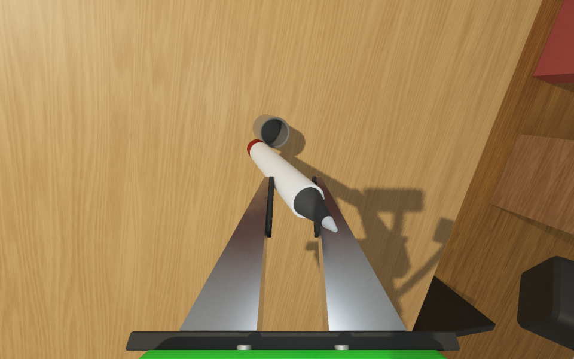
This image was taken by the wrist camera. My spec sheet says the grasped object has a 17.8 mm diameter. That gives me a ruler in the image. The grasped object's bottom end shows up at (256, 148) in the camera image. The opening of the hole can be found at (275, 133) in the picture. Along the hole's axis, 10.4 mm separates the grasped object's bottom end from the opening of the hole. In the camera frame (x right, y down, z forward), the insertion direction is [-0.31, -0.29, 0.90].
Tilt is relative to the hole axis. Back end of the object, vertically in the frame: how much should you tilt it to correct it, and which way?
2°, up
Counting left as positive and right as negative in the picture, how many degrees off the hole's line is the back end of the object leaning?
-2°
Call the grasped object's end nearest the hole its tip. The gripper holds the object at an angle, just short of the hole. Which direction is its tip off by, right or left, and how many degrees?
Left, 2 degrees
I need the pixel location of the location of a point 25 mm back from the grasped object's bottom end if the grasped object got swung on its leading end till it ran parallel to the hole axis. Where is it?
(261, 154)
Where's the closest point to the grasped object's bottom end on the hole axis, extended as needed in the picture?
(277, 134)
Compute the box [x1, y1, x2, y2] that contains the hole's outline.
[262, 119, 287, 146]
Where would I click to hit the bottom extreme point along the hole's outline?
(275, 146)
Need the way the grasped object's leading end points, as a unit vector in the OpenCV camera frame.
[-0.35, -0.33, 0.88]
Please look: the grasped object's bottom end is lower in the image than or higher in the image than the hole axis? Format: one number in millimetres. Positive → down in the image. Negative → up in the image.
12.1
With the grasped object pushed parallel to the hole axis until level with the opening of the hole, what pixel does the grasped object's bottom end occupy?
(254, 146)
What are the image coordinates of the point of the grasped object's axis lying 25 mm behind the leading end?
(263, 155)
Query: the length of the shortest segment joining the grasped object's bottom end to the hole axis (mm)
23.8
